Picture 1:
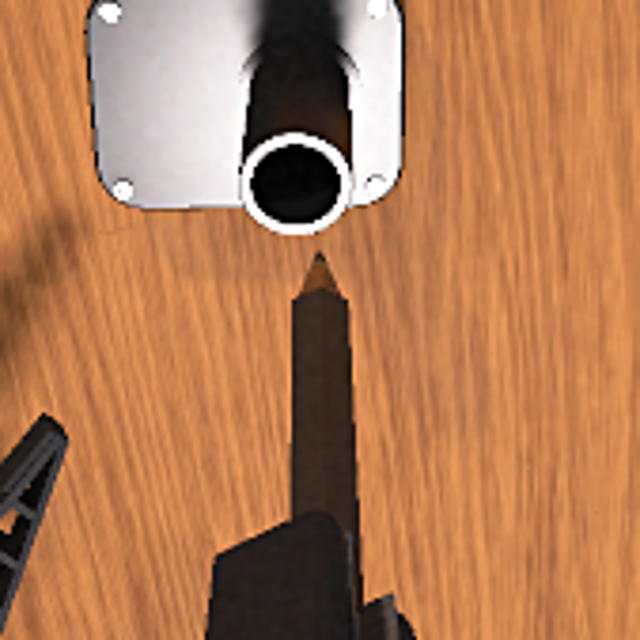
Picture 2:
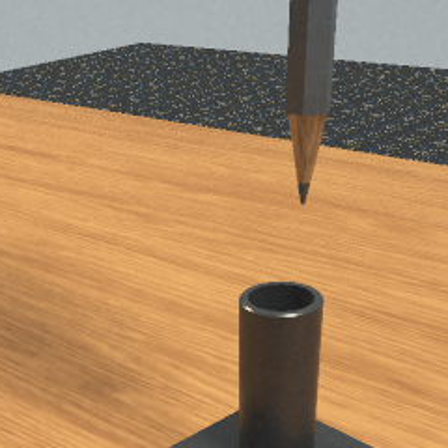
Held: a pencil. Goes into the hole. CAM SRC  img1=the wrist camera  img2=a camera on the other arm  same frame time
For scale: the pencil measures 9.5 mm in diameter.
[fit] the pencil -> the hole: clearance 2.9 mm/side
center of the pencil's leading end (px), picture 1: (319, 253)
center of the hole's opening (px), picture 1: (295, 185)
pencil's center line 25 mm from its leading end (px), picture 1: (320, 336)
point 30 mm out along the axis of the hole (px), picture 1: (292, 270)
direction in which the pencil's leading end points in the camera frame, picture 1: [-0.02, -0.57, 0.82]
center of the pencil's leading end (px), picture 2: (302, 203)
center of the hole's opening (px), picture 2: (281, 297)
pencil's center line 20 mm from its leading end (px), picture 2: (308, 105)
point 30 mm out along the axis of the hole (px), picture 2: (285, 164)
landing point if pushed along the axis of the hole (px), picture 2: (298, 294)
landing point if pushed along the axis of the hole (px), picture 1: (319, 194)
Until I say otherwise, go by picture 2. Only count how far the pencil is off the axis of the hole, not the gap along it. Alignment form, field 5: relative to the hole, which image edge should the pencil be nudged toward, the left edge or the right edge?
Left edge
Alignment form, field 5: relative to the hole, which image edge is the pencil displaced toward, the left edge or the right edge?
Right edge
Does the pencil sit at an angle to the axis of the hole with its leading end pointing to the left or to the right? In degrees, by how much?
left, 1°
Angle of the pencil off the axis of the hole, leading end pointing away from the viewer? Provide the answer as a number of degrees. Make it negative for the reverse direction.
-1
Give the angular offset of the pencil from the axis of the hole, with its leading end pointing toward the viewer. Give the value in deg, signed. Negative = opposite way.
1
